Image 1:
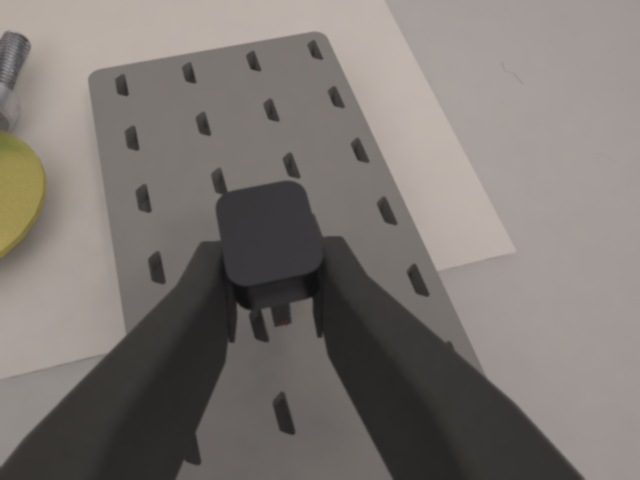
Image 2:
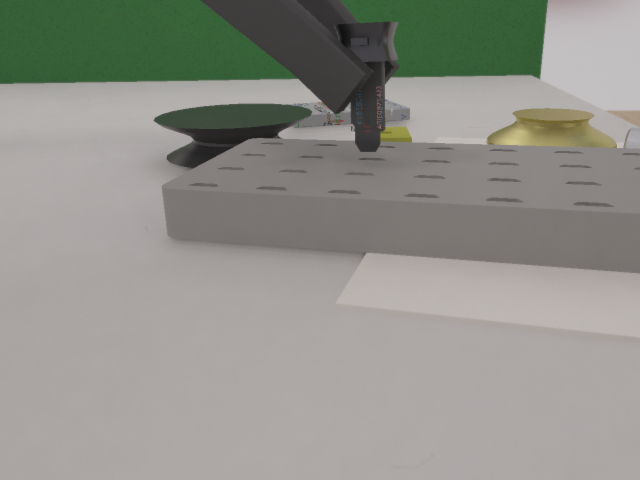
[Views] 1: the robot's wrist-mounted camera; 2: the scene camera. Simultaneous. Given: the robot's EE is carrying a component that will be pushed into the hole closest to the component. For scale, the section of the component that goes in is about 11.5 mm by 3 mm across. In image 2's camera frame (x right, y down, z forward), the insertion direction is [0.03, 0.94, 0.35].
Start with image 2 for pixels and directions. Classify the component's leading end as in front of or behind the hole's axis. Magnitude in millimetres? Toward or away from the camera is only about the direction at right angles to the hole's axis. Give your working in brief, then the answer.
Image 2: tip at [368, 151], hole at [372, 159]
Image 1: tip at [279, 313], hole at [258, 324]
Let g be the gap along the axis, d the offset away from image 2's camera, and s the offset to the right in image 2
s ≈ -1.6 mm
In image 2 it looks 3.3 mm out along the axis: 0.97 g + 0.23 d = 3.3
In image 1 it looks 7.0 mm across the axis (right is positive): -0.95 d - 0.31 s = 7.0
Solving: g = 5.0 mm, d = -6.8 mm
Final answer: in front, 6.8 mm

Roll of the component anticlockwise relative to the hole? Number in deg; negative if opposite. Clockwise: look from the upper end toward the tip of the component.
-4

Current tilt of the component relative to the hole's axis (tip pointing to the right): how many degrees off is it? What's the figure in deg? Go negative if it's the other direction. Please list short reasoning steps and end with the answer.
Tip at [368, 151]
50 mm back along its center line: [366, 32]
If it were straight, that would be at [368, 32]
The difference has a component of 2.4 px to the left
At about 2.41 px/mm, that's 2.4 / 2.41 = 1.0 mm
Its upper end leans asin(1.0 / 50) = 1° that way, so its tip points to the right
Final answer: 1

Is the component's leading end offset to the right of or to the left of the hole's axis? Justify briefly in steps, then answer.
Tip at [368, 151], hole at [372, 159]
Gap along the axis ≈ 5.0 mm
Pushed straight in, it lands at [368, 162]
Its miss has a component of 3.6 px to the left
Scale that way ≈ 2.23 px/mm
Offset = 3.6 / 2.23 = 1.6 mm
Final answer: left

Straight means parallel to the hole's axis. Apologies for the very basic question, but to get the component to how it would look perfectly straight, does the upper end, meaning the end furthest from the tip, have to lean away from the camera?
No
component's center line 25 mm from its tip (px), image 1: [275, 281]
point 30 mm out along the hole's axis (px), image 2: [372, 91]
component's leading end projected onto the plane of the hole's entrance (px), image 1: [280, 319]
